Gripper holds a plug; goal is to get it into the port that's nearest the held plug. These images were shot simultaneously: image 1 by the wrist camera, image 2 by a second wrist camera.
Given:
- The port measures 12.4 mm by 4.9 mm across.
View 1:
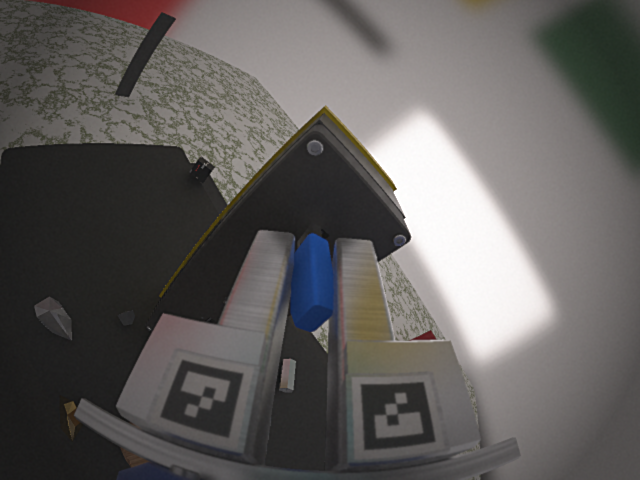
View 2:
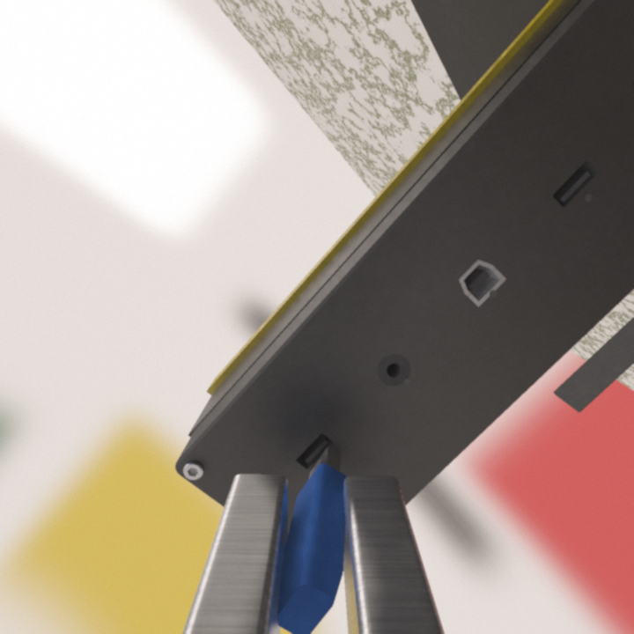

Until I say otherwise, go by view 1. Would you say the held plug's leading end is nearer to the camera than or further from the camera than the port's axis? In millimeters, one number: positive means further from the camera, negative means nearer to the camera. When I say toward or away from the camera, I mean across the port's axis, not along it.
-2.9
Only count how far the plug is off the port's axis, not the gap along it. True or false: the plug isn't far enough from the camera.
True
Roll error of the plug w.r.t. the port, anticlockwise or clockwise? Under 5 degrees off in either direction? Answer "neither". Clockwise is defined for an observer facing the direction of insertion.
anticlockwise
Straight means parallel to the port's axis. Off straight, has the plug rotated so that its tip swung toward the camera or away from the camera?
Away from the camera
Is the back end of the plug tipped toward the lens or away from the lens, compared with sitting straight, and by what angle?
Toward the lens, 2°
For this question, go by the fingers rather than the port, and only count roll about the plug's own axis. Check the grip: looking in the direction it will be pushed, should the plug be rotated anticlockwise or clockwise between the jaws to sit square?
It should be rotated anticlockwise between the jaws.
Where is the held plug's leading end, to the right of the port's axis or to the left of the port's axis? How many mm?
left, 3.6 mm
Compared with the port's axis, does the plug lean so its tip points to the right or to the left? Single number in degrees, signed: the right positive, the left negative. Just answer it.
-8
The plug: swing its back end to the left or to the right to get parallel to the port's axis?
left
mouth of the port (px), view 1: [316, 239]
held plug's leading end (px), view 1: [308, 234]
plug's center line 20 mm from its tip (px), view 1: [310, 262]
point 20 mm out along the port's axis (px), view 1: [311, 268]
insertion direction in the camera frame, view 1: [0.07, -0.56, 0.83]
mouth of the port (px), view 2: [314, 451]
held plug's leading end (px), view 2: [325, 462]
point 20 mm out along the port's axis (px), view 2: [316, 494]
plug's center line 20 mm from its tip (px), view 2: [318, 508]
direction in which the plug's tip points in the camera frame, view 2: [0.11, -0.23, 0.97]
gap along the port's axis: 0.9 mm
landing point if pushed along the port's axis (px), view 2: [325, 460]
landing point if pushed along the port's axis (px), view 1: [308, 233]
